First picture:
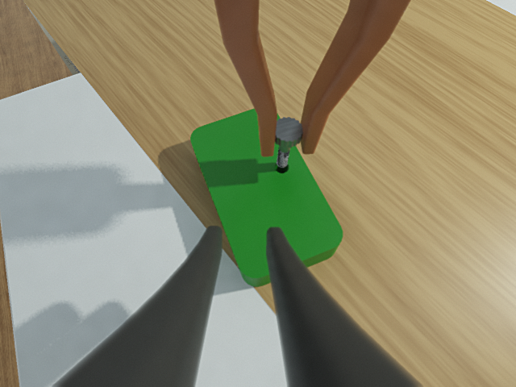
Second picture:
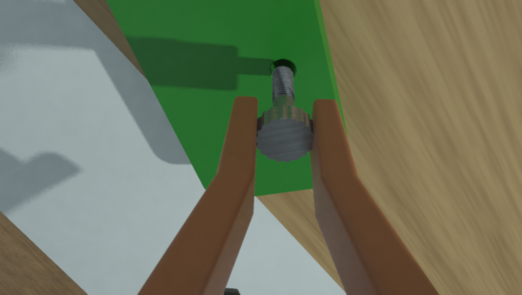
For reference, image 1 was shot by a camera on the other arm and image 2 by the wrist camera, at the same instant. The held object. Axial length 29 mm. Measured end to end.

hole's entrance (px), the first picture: (281, 167)
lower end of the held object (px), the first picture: (281, 163)
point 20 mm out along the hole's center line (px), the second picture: (279, 112)
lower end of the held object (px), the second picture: (282, 74)
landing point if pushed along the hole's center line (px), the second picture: (282, 68)
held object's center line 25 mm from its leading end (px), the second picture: (284, 130)
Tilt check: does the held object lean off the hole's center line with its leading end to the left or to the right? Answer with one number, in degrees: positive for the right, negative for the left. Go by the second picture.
-4
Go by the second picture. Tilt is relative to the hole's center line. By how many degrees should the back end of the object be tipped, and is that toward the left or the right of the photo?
4°, toward the left.
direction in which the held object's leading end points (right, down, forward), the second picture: [0.01, -0.67, 0.74]
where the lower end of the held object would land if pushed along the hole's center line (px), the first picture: (281, 166)
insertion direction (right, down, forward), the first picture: [0.04, 0.45, 0.89]
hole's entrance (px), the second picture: (282, 70)
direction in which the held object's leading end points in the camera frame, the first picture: [-0.02, 0.45, 0.89]
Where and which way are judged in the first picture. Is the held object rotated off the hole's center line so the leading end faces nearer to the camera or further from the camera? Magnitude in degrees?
nearer, 1 degree
